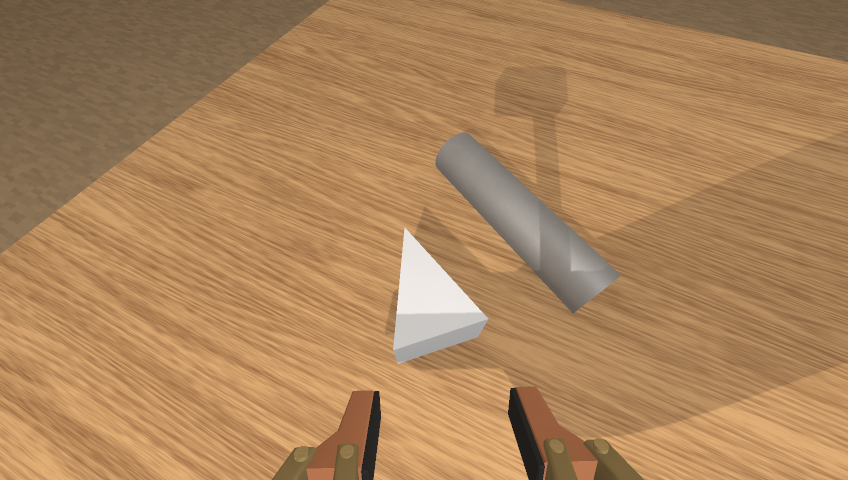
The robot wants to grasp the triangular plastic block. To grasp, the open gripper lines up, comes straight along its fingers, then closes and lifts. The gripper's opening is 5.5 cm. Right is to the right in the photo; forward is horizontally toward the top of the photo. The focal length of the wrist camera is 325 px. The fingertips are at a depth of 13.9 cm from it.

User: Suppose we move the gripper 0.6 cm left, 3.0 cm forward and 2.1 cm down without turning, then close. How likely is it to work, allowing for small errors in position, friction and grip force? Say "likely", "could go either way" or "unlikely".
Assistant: unlikely

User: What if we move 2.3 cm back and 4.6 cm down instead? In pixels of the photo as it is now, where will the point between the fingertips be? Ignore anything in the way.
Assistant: (440, 458)

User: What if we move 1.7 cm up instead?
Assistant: (447, 398)
